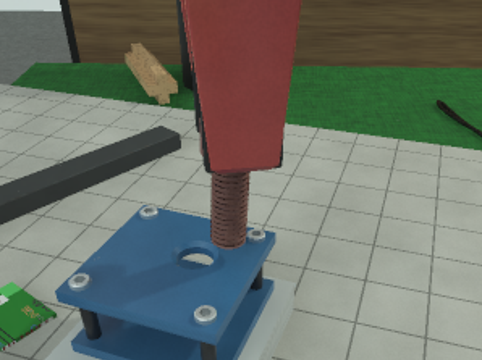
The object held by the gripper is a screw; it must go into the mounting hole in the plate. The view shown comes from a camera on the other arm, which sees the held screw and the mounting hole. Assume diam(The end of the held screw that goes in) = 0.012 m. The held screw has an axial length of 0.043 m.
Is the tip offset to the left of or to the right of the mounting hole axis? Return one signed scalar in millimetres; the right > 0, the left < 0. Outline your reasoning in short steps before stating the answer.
Tip at [228, 239], mounting hole at [194, 254]
Gap along the axis ≈ 6.7 mm
Pushed straight in, it lands at [228, 255]
Its miss has a component of 33.9 px to the right
Scale that way ≈ 2.95 px/mm
Offset = 33.9 / 2.95 = 11.5 mm
Final answer: 11.5
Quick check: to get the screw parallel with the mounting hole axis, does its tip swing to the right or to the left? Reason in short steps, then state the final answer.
Tip at [228, 239]
20 mm back along its center line: [230, 187]
If it were straight, that would be at [226, 187]
The difference has a component of 3.7 px to the right
At about 3.24 px/mm, that's 3.7 / 3.24 = 1.1 mm
Its top leans asin(1.1 / 20) = 3° that way, so its tip points to the left
Final answer: right
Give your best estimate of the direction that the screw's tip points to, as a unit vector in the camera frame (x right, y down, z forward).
[-0.08, 0.79, 0.61]
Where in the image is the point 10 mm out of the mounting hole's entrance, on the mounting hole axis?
[192, 230]
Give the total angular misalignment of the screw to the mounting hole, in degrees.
3 degrees
